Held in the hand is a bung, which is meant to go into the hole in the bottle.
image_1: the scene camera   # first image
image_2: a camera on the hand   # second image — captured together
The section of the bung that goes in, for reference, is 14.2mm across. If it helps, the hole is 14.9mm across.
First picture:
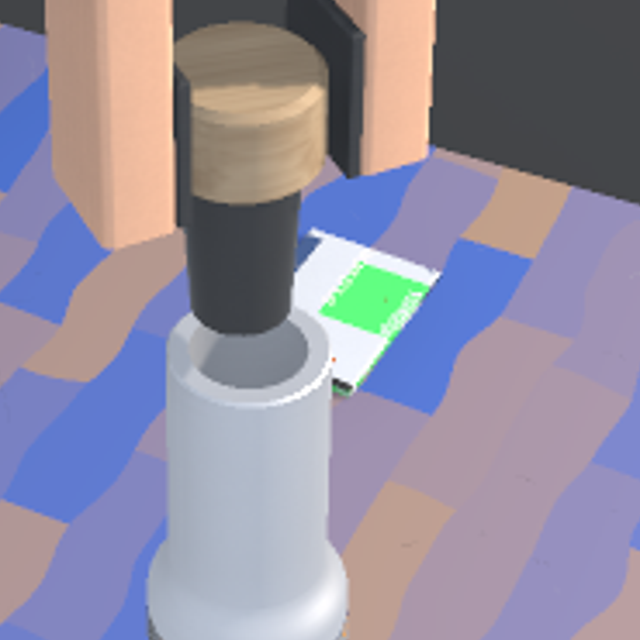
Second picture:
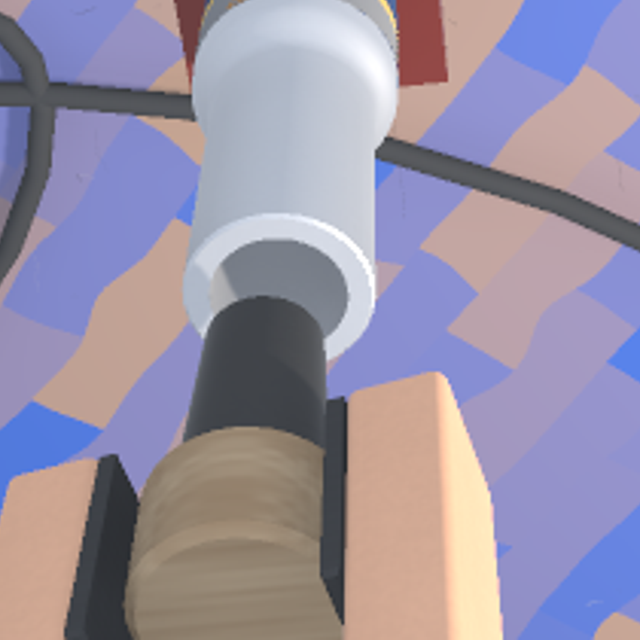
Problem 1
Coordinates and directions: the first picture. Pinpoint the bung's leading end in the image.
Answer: (240, 302)

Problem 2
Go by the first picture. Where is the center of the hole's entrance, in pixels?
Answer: (248, 348)

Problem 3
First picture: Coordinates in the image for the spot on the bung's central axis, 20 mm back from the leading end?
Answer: (241, 174)

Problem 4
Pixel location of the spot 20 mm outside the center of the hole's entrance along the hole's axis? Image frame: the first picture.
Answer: (249, 223)

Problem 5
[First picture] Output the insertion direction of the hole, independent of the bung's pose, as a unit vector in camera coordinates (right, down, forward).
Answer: [0.05, 0.81, 0.58]

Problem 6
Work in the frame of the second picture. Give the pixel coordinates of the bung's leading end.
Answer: (264, 345)

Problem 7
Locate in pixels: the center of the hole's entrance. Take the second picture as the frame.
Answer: (278, 296)

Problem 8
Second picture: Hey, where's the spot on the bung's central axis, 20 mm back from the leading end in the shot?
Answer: (252, 484)

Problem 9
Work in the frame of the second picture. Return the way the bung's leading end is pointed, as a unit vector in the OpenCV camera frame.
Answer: [-0.01, -0.42, 0.91]

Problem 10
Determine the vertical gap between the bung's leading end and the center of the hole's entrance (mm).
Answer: 7.8

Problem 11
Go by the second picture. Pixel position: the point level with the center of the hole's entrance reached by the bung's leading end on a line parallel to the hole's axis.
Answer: (269, 298)

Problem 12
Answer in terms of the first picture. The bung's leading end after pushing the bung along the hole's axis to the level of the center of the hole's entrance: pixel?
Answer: (240, 350)

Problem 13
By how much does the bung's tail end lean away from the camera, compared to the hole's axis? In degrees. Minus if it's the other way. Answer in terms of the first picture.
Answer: 0

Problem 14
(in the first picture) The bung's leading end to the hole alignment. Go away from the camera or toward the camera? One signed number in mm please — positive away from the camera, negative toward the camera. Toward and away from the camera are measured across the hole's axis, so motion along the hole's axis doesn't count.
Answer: 0.4

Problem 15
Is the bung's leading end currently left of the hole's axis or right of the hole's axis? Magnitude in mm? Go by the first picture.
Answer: 1.0 mm left

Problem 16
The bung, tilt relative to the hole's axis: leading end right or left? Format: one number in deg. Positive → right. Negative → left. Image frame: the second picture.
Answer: 0
